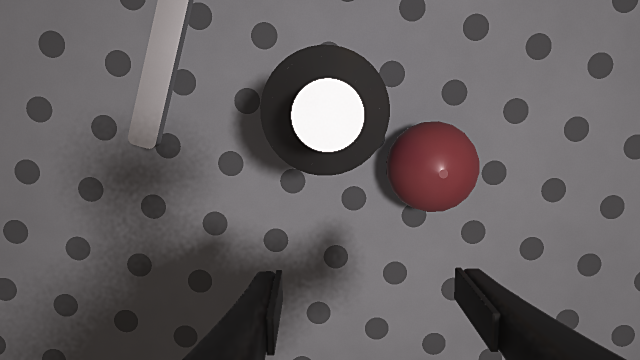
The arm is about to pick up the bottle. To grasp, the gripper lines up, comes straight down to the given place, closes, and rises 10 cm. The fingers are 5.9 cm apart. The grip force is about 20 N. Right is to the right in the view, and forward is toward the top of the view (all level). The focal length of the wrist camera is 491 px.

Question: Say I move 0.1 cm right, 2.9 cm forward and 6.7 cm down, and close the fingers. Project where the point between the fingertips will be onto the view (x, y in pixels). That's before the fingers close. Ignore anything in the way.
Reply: [355, 171]

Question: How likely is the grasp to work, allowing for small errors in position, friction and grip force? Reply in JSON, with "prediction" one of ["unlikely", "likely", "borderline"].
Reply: {"prediction": "unlikely"}

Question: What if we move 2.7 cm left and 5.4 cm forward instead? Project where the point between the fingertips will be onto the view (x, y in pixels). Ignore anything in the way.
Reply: [287, 126]

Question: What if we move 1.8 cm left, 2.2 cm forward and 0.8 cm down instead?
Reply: [316, 217]

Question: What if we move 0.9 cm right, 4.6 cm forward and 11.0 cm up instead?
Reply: [571, 259]

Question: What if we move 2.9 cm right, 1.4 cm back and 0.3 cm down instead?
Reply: [449, 317]

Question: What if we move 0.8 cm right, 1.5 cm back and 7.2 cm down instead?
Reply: [367, 257]

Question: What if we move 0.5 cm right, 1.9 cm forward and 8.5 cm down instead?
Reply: [361, 184]

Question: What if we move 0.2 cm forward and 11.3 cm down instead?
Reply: [347, 205]

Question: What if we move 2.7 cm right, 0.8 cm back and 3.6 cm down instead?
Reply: [422, 270]
